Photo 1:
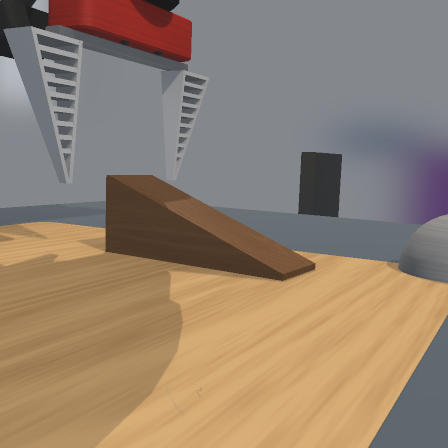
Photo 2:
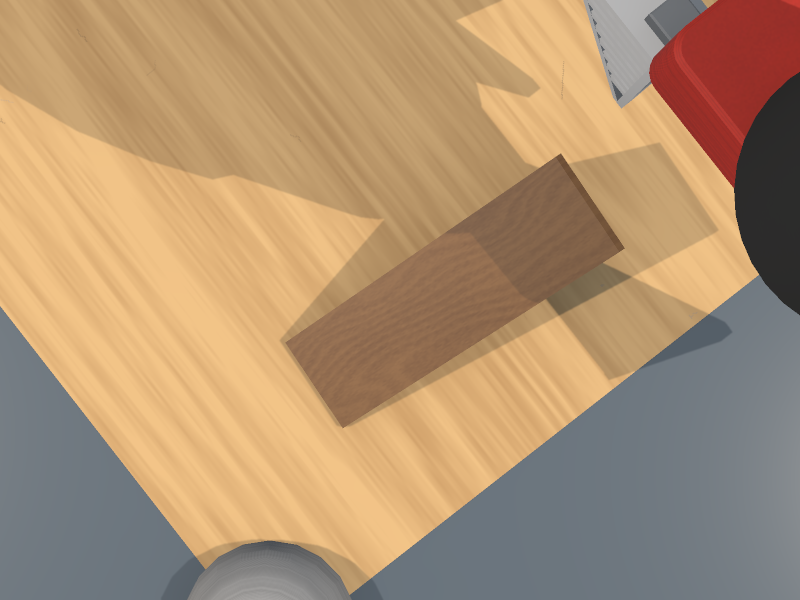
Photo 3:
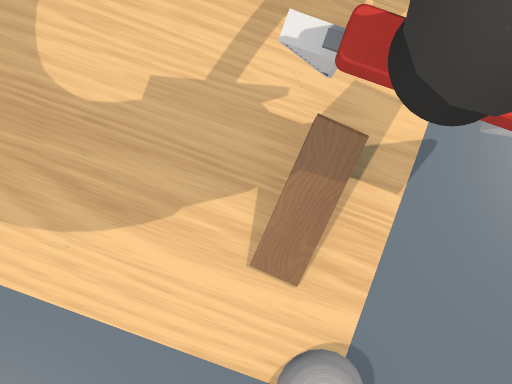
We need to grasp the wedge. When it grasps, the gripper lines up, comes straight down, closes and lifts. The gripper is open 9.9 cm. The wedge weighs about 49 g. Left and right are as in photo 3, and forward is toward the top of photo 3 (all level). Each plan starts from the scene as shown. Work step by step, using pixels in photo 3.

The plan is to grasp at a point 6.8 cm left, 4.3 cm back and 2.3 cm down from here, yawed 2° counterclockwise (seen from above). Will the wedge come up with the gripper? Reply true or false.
Open fingertips: [225, 149] and [368, 194]
Their height above the table: 1.2 cm
Way in: clear.
The fingers overlap it by 1.9 cm from their tips.
Width at the pads: 3.4 cm
Once gripped, the pads press on it head-on.
Weight: about 49 g
Center of mass: [315, 182], 0.3 cm horizontally from the middle of where it's gripped
The pads can hold that.
Answer: true

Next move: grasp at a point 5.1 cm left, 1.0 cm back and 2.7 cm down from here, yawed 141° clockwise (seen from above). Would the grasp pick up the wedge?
Open fingertips: [252, 146] and [392, 96]
Their height above the table: 0.9 cm
Way in: clear.
The fingers overlap it by 3.2 cm from their tips.
They meet a corner or a slope.
That's too steep for friction to hold.
Answer: No.

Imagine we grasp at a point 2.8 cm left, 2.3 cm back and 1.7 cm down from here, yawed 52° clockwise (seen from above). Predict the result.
Open fingertips: [334, 69] and [383, 213]
Their height above the table: 1.8 cm
Way in: clear.
The fingers overlap it by 2.3 cm from their tips.
They only catch its edge, so the first finger pushes it aside.
Answer: A finger catches its edge, and pushes it aside.

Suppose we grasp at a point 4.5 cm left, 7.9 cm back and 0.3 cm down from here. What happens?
Open fingertips: [261, 200] and [410, 252]
Their height above the table: 3.2 cm
Way in: clear.
Between the pads: nothing. They close 1.1 cm short of it.
Answer: The fingers miss it, and close on air.

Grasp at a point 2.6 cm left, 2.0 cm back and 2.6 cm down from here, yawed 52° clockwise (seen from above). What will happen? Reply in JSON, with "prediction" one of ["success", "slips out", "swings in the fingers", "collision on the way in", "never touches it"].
Open fingertips: [335, 67] and [383, 208]
Their height above the table: 0.9 cm
Way in: clear.
The fingers overlap it by 3.1 cm from their tips.
They meet a corner or a slope.
That's too steep for friction to hold.
Answer: {"prediction": "slips out"}
